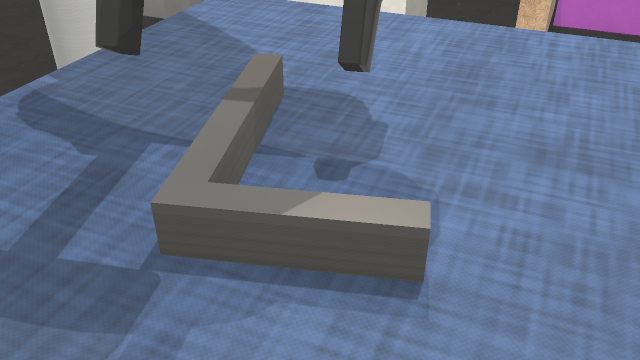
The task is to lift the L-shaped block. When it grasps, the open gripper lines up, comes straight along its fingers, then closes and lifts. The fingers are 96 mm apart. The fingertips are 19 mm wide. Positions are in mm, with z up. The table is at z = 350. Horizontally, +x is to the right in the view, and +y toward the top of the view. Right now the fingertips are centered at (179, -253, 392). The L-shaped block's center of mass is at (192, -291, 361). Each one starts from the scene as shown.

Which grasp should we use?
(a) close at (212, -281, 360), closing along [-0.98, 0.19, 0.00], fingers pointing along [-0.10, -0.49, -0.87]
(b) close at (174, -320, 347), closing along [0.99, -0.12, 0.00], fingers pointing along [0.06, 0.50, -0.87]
(a)

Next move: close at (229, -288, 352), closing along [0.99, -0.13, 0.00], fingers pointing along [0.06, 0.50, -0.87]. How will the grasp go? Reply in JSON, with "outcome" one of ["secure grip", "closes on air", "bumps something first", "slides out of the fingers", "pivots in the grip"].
{"outcome": "bumps something first"}

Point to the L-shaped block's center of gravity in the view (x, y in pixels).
(257, 163)

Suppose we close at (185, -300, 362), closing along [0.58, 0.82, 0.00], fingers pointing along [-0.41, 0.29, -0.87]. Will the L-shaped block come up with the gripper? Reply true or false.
true

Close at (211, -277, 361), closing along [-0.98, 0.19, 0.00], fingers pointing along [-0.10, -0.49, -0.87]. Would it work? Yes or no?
Yes

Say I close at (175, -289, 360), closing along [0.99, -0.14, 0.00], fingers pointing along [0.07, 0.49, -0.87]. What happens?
It's held firmly, and lifts cleanly.

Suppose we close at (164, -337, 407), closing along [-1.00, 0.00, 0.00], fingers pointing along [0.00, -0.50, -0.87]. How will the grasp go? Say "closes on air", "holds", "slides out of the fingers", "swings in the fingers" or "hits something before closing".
closes on air

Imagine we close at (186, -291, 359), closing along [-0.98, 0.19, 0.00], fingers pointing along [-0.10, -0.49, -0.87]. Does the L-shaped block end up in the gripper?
Yes

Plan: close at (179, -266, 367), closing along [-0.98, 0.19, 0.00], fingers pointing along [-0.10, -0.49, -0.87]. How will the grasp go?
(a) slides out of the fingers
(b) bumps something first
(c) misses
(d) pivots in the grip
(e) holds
e
